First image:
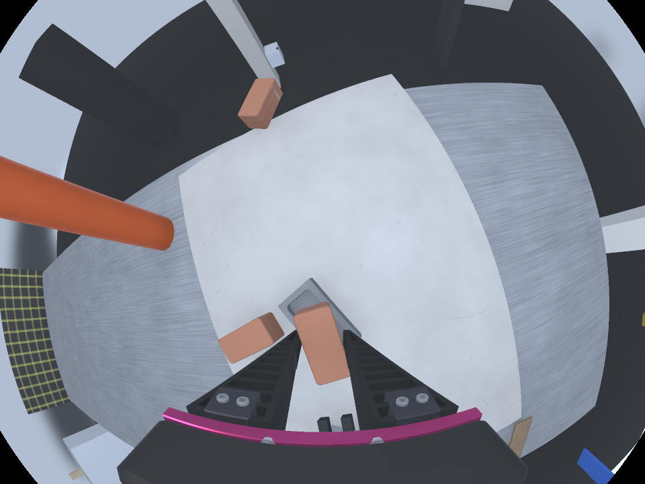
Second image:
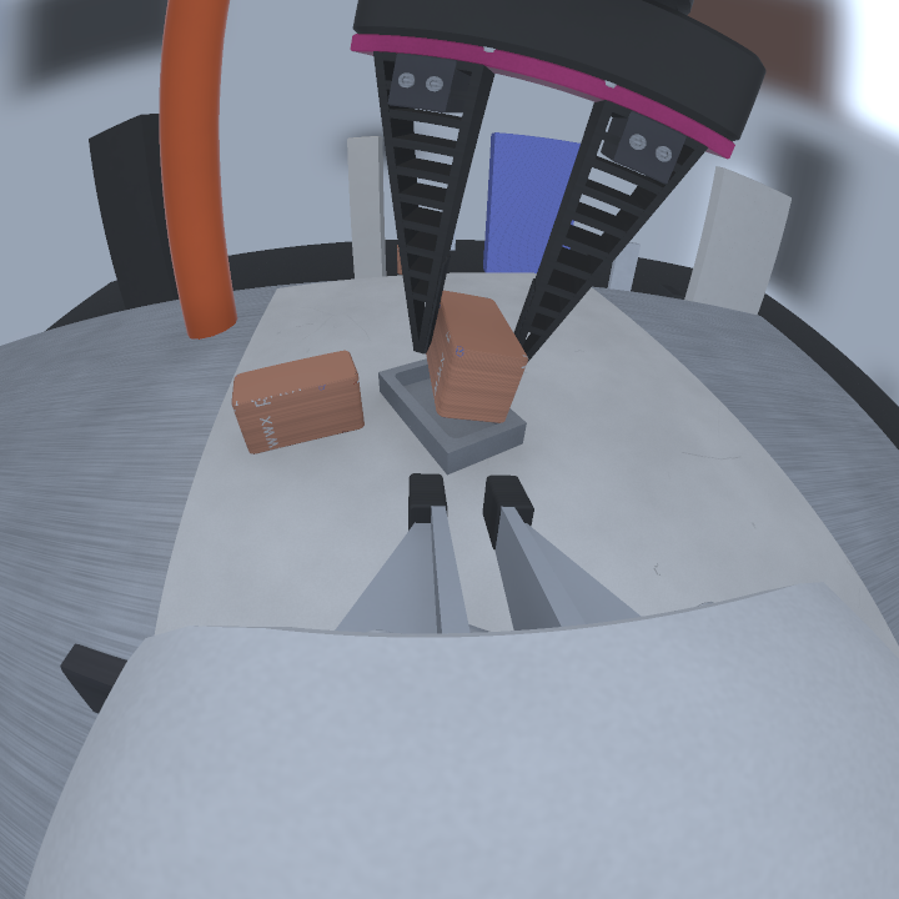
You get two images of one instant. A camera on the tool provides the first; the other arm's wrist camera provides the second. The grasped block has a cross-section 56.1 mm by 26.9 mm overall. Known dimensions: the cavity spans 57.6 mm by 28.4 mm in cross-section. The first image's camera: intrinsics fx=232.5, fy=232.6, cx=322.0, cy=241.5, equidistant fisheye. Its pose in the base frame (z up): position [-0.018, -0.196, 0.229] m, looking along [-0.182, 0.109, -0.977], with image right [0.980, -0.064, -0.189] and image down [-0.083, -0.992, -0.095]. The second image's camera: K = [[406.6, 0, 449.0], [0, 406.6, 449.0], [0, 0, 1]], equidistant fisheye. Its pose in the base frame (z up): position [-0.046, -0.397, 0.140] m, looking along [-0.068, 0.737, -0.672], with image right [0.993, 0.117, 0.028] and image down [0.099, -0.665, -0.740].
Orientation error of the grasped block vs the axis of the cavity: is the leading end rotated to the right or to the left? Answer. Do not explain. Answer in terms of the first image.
Left

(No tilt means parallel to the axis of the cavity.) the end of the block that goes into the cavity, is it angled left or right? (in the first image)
left

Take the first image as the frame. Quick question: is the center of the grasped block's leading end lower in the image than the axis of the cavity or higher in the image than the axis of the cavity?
Lower

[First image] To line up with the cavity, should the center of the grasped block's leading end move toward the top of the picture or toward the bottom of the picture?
Up

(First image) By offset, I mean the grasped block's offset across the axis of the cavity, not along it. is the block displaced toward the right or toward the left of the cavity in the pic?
toward the right

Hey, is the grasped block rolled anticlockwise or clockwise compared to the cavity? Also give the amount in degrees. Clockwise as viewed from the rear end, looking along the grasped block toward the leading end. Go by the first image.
23° clockwise

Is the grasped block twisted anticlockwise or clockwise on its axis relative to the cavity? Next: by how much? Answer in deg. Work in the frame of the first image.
23° clockwise

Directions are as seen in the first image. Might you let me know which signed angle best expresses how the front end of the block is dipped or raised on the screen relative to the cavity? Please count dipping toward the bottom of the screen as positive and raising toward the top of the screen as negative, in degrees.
+3°

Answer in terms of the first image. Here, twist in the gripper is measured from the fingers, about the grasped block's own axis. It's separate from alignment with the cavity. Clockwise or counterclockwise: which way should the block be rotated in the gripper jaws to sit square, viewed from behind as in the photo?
Clockwise

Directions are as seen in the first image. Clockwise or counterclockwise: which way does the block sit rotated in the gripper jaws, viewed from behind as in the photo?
Counterclockwise
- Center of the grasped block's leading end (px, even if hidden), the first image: (323,337)
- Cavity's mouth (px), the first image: (318,322)
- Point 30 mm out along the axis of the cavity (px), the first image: (309,332)
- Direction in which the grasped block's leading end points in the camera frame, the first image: [0.00, 0.15, 0.99]
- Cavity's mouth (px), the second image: (446,394)
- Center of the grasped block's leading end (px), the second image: (460,379)
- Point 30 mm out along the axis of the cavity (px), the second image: (448,336)
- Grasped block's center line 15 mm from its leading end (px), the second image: (469,349)
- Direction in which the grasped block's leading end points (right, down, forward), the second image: [-0.22, 0.73, 0.64]
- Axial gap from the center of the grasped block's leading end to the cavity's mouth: 0.015 m
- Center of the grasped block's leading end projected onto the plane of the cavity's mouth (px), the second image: (459,407)
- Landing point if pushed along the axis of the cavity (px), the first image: (326,332)
